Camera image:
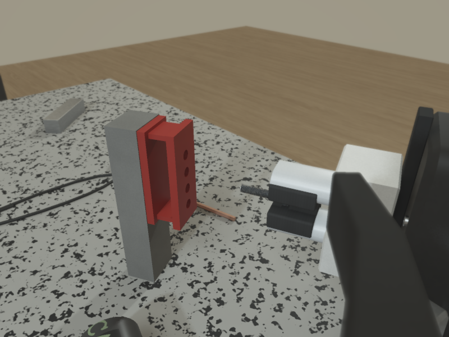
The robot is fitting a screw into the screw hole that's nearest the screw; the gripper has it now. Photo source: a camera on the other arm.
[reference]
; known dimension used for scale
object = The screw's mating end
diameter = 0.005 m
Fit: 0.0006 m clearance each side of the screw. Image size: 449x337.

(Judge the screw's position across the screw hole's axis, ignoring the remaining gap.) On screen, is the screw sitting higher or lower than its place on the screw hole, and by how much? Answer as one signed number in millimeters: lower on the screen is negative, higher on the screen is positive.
-3.4 mm

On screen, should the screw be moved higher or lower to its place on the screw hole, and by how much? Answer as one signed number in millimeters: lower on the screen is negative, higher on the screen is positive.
+3.4 mm
